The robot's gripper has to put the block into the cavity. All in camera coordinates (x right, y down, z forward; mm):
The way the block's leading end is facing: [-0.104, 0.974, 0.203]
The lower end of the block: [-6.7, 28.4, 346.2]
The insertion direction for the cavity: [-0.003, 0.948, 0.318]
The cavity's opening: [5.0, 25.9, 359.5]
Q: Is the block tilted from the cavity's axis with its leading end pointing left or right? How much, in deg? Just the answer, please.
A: 5.8° left
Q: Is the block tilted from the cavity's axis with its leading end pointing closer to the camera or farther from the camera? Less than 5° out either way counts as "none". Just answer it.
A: Closer
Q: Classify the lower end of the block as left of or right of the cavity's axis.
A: Left
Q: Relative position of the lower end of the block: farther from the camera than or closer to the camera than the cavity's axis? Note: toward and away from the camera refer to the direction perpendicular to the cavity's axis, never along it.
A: Closer
